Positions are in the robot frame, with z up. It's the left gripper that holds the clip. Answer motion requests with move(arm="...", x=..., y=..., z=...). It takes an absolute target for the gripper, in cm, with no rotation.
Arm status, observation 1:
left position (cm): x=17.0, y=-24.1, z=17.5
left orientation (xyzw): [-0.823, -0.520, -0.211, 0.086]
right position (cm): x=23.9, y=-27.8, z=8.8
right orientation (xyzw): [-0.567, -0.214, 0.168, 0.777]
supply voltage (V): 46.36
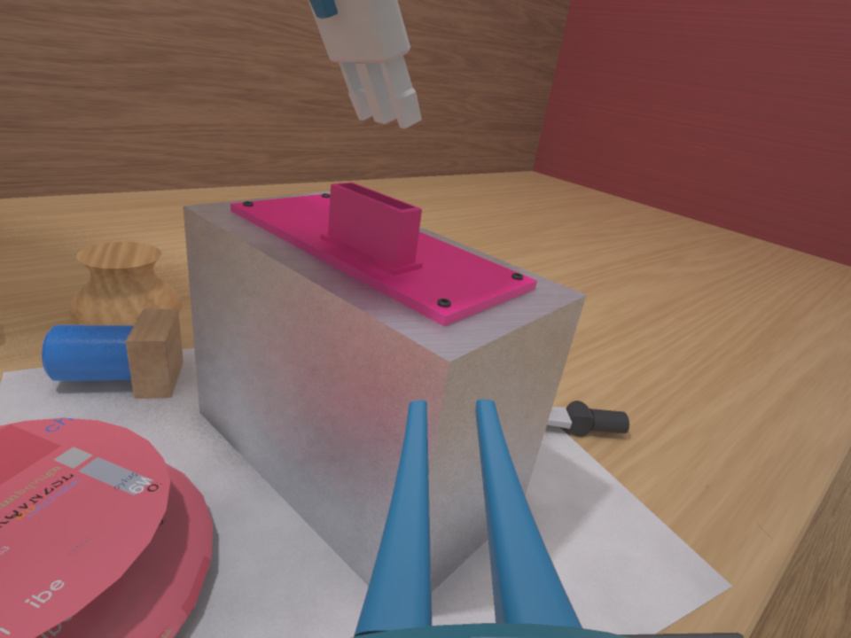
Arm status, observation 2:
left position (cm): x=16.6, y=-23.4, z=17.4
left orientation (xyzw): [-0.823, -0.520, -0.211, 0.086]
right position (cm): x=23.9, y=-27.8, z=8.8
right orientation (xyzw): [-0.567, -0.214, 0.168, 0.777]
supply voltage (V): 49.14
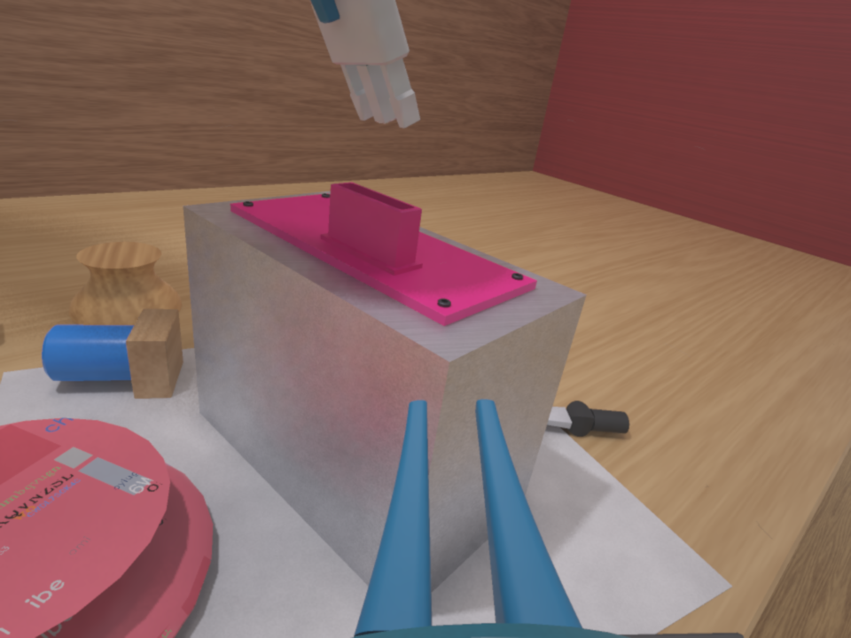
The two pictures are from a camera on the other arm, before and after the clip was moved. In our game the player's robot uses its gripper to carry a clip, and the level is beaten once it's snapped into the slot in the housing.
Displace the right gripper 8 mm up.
move(arm="right", x=23.9, y=-27.8, z=9.6)
